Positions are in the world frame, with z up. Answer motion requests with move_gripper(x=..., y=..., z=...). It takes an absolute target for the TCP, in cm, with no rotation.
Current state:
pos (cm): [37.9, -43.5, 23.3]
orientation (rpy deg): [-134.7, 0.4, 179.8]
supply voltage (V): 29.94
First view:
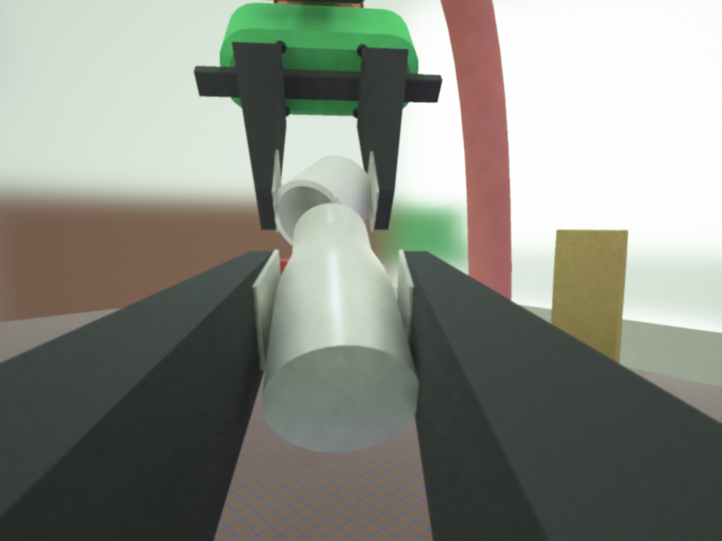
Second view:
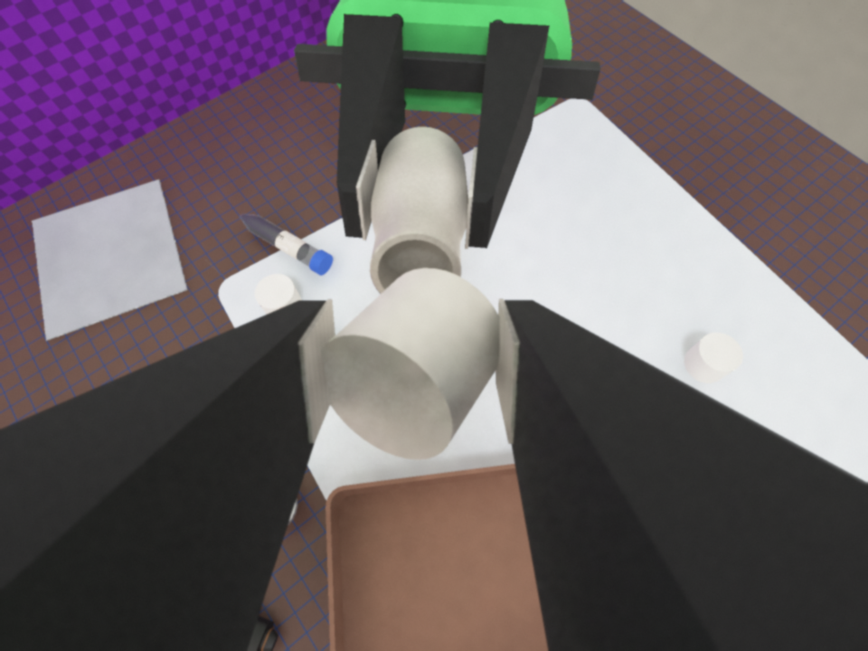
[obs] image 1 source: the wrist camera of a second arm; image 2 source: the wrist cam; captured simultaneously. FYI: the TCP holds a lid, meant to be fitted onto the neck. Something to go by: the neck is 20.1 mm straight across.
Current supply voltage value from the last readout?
29.94 V

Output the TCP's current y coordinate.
-43.5 cm

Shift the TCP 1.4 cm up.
move_gripper(x=37.9, y=-43.5, z=24.7)
